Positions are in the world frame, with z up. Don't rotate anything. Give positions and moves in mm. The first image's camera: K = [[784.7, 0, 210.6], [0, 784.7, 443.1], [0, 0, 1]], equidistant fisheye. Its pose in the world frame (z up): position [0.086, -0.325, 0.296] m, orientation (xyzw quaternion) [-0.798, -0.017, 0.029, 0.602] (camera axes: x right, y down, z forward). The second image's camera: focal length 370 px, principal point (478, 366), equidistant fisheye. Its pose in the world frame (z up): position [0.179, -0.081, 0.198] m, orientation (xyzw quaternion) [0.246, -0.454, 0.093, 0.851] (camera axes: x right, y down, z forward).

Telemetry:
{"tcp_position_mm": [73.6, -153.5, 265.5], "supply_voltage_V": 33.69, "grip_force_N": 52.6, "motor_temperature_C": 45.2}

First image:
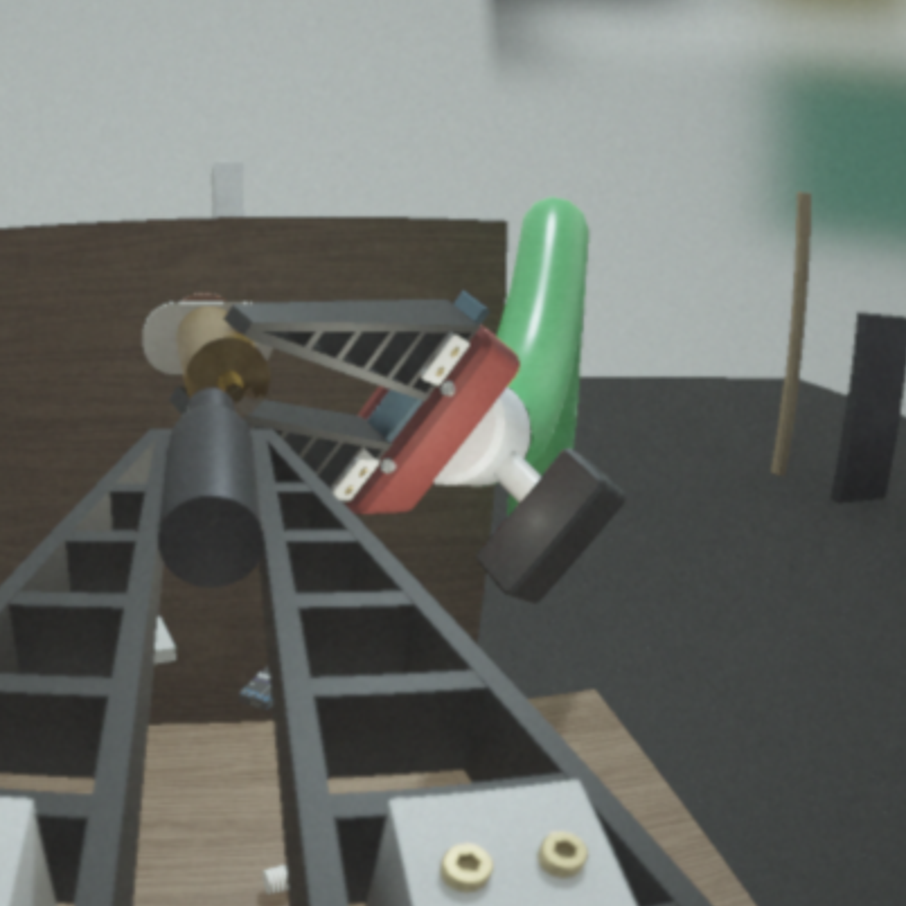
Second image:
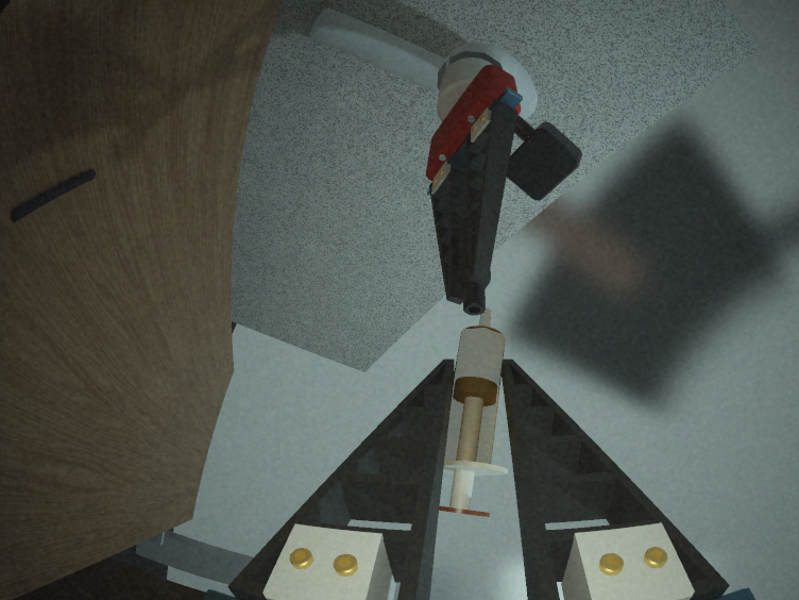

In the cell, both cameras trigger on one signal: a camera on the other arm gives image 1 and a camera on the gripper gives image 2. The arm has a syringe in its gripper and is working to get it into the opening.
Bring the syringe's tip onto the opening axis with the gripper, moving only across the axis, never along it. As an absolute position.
[69.0, -153.4, 262.5]
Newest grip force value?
52.6 N
